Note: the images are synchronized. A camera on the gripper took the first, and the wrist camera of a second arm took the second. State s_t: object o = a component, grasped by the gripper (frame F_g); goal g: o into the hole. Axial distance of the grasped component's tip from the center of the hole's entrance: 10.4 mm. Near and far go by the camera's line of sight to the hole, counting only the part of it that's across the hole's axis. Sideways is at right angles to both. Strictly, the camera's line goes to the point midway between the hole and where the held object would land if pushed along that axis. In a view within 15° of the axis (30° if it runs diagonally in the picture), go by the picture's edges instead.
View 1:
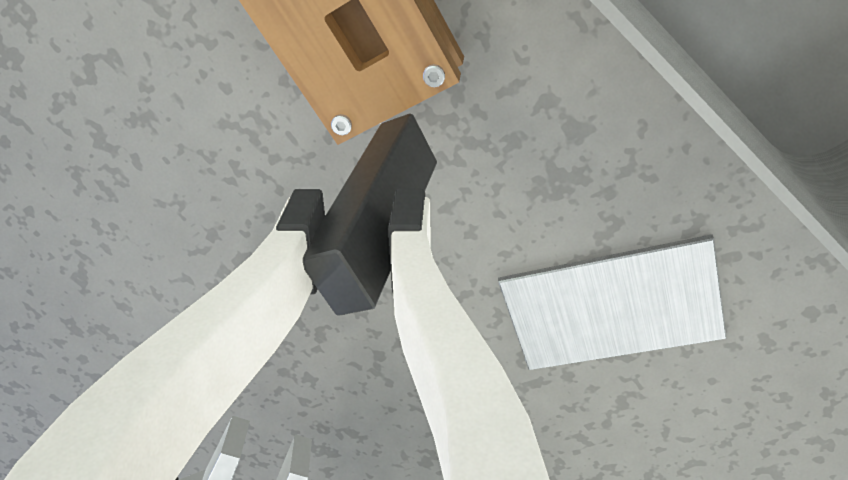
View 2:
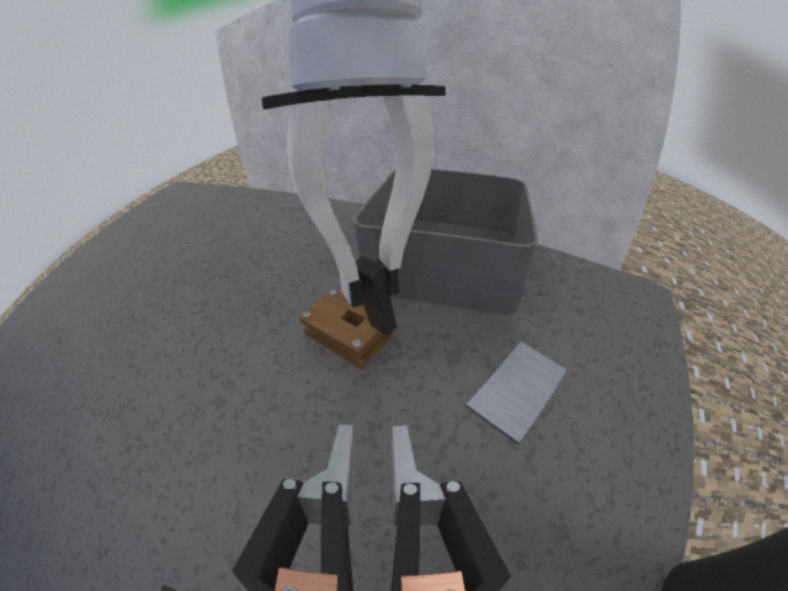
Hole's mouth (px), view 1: (357,36)
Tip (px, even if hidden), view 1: (409,143)
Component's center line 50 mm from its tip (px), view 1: (357,245)
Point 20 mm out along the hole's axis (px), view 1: (342,57)
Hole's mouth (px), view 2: (352,318)
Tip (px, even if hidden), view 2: (383,325)
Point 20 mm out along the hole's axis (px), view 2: (349,300)
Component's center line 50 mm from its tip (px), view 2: (371,282)
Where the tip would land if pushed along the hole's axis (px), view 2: (384,334)
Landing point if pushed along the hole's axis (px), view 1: (413,129)
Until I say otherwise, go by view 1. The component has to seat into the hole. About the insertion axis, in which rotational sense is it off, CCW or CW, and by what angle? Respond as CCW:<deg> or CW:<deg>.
CW:5
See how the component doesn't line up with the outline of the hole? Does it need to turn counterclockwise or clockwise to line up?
counterclockwise
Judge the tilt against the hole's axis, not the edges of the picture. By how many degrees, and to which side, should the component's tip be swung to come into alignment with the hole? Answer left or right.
4 degrees, left
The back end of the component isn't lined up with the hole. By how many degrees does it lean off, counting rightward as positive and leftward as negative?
-4°
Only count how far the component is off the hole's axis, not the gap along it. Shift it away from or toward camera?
Toward
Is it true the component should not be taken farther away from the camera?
Yes
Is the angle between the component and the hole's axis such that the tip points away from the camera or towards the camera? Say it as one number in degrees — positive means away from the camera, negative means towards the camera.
-8
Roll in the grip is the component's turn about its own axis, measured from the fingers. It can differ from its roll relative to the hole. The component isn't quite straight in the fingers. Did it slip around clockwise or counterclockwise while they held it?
It slipped around counterclockwise, 25 degrees.
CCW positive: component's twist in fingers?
+25°
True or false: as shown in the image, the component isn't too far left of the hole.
True
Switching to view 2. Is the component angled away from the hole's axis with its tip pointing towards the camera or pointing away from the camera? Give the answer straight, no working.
Away
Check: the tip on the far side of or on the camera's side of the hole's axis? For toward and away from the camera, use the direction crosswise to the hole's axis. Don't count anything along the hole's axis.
Camera's side
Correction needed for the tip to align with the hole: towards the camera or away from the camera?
Away
